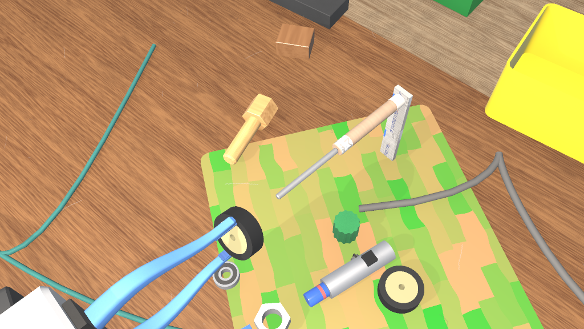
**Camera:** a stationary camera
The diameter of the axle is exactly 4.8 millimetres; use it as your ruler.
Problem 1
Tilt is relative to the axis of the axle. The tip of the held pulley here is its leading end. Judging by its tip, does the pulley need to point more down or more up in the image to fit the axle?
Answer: up

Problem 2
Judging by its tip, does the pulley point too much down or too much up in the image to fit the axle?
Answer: down

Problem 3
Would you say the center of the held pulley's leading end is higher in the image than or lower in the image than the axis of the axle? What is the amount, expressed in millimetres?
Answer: lower, 3.1 mm

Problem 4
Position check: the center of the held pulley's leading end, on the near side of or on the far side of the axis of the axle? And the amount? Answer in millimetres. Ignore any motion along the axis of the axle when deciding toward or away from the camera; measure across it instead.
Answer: Unclear from this view: somewhere between 9.0 mm to the near side and 3.0 mm to the far side. A closer look or another angle would help.

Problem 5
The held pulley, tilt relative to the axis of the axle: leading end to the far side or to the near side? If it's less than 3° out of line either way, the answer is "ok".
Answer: far side

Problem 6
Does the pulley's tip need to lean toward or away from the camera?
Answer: It needs to lean toward the camera.

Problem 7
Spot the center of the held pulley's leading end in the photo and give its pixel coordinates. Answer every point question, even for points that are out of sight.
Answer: (244,228)

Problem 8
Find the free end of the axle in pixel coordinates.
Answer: (277,197)

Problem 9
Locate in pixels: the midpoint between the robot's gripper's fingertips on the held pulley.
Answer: (237,232)

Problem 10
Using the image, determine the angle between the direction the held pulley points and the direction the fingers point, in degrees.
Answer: 24°

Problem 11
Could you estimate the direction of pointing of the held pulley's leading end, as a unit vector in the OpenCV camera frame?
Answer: [0.61, -0.39, 0.69]

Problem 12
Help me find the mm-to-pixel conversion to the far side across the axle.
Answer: 0.4

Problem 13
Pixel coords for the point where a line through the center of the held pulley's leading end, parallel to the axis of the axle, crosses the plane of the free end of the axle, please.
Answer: (280,200)

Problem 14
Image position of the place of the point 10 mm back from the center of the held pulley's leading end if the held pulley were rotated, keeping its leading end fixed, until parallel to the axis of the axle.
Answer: (234,237)

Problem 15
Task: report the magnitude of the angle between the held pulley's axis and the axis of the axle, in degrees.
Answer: 24°
